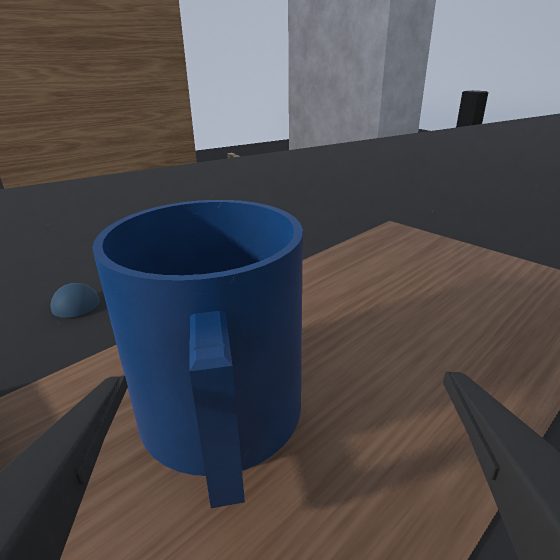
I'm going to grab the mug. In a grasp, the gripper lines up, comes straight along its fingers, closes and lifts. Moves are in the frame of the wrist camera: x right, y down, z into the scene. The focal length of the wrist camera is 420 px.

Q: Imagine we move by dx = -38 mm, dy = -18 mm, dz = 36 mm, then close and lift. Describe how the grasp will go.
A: It's held firmly, and lifts cleanly.

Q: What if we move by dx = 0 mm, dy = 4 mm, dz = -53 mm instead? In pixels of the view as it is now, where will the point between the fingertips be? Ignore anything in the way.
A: [289, 492]

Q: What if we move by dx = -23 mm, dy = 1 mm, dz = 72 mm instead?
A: [230, 342]

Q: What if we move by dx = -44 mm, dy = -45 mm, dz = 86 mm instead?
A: [191, 242]

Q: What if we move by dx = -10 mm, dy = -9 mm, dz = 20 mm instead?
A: [252, 336]

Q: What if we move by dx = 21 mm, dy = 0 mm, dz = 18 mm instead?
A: [349, 365]

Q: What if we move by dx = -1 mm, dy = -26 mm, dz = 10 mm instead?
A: [282, 283]

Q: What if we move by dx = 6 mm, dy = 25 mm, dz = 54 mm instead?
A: [299, 408]

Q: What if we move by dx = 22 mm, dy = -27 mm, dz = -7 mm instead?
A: [369, 279]
